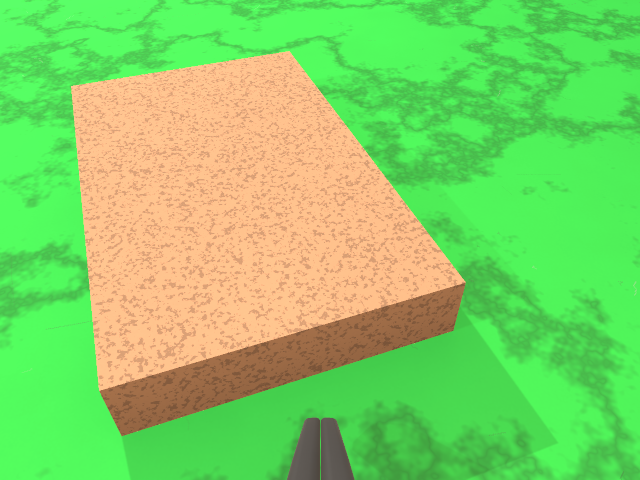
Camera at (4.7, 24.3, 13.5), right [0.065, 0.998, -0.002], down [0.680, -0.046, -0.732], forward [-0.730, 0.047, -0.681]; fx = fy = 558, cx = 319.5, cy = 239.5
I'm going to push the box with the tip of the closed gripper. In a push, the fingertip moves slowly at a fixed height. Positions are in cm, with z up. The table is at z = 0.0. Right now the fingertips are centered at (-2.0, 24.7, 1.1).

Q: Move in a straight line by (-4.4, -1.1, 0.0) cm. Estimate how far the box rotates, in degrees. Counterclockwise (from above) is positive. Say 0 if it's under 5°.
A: 0
